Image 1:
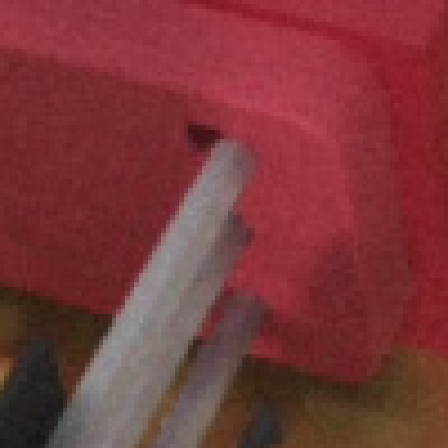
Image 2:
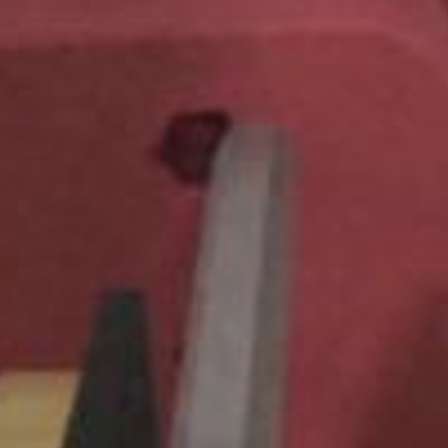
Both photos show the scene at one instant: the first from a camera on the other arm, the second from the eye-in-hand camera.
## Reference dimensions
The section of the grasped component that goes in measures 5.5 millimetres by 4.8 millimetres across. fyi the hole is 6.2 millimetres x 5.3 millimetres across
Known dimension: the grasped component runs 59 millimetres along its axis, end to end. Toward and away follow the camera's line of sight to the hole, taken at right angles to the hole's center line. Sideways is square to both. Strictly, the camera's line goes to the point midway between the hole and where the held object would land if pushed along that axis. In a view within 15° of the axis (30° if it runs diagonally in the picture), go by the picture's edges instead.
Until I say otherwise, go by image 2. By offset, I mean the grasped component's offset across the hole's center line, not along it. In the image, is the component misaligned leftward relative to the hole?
No
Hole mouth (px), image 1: (207, 143)
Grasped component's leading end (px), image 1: (236, 152)
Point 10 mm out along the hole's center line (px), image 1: (168, 211)
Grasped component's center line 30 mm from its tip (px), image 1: (115, 368)
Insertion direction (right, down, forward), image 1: [0.34, -0.71, 0.62]
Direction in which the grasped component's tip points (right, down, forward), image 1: [0.34, -0.71, 0.62]
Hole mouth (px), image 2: (202, 153)
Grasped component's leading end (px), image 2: (257, 152)
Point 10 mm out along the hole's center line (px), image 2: (189, 229)
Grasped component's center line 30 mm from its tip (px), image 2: (226, 423)
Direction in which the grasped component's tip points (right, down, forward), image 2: [-0.03, -0.63, 0.78]
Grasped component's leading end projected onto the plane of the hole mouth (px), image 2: (257, 151)
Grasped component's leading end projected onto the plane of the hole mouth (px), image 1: (236, 151)

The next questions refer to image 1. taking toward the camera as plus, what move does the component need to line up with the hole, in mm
-2 mm

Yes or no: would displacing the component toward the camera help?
No
